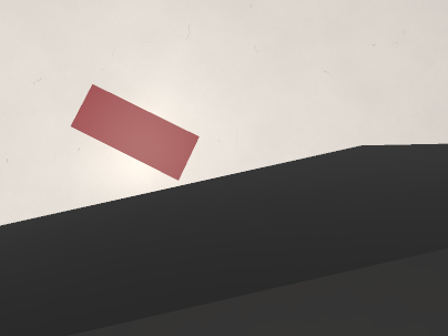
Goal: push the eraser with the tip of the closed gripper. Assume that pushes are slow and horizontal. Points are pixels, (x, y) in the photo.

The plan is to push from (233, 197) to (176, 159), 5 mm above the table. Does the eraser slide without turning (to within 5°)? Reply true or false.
true
